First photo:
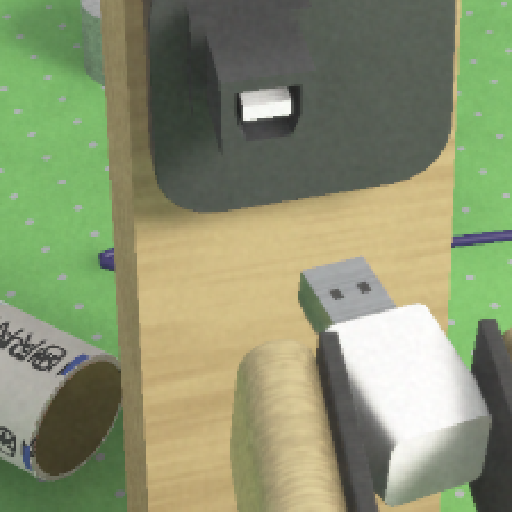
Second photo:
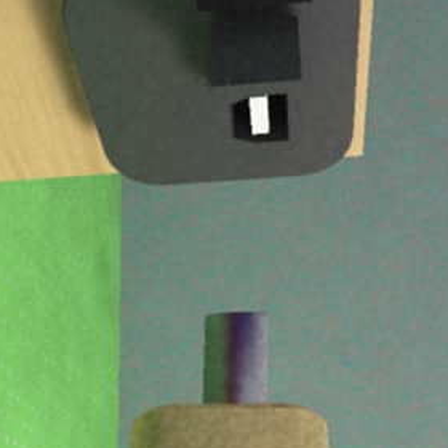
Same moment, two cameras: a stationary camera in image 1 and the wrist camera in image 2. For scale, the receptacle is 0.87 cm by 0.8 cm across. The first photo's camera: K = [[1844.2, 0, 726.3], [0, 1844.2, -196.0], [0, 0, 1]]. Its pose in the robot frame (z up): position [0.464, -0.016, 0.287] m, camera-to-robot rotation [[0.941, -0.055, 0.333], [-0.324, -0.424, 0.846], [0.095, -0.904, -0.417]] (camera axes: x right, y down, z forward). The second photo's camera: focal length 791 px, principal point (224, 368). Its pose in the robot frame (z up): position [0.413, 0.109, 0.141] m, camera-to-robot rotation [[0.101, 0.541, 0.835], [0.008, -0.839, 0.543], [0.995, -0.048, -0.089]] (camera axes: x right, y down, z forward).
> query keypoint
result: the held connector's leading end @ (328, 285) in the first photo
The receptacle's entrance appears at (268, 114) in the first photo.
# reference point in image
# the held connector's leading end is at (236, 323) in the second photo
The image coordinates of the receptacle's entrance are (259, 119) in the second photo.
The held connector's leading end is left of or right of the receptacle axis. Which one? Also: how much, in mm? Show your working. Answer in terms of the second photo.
Tip at (236, 323), receptacle at (259, 119)
Gap along the axis ≈ 32.7 mm
Pushed straight in, it lands at (234, 129)
Its miss has a component of 25.0 px left
Scale that way ≈ 7.09 px/mm
Offset = 25.0 / 7.09 = 3.5 mm
So: left, 3.5 mm
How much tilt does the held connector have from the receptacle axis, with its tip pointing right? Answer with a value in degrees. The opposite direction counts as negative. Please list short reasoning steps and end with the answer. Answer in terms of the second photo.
Tip at (236, 323)
10 mm back along its center line: (234, 402)
If it were straight, that would be at (236, 396)
The difference has a component of 2.5 px left
At about 8.56 px/mm, that's 2.5 / 8.56 = 0.3 mm
Its tail end leans asin(0.3 / 10) = 2° that way, so its tip points right
So: 2
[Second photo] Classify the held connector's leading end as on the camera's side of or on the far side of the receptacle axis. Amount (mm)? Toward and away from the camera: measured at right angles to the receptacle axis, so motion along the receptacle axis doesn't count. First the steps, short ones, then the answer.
The second photo: tip at (236, 323), receptacle at (259, 119)
The first photo: tip at (328, 285), receptacle at (268, 114)
Let g be the gap along the axis, d the offset away from the second photo's camera, and s the offset to the right in the second photo
s ≈ -3.5 mm
In the second photo it looks 23.6 mm out along the axis: 0.69 g + 0.73 d + 0.02 s = 23.6
In the first photo it looks 0.6 mm across the axis (right is positive): 0.96 d + 0.29 s = 0.6
Solving: g = 32.5 mm, d = 1.7 mm
So: far side, 1.7 mm
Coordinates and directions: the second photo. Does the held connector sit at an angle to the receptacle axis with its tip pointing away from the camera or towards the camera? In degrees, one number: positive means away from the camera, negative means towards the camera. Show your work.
If it were straight, the held connector would be seen about 57° from end-on
It's seen about 69° from end-on
Its tail end leans 69 - 57 = 12° away from the camera, so its tip points towards the camera
So: -12
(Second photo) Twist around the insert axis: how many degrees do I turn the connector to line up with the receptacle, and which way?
5°, counterclockwise
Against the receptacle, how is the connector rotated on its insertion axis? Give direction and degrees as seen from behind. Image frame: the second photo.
Clockwise 5°
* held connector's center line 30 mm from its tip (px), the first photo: (434, 453)
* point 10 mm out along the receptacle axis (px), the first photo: (282, 156)
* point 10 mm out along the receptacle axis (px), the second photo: (261, 173)
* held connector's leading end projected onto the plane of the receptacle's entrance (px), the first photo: (279, 134)
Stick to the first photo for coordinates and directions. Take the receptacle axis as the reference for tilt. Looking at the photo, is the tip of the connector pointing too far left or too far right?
It's pointing too far left.
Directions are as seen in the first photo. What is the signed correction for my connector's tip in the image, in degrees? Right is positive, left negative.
10°
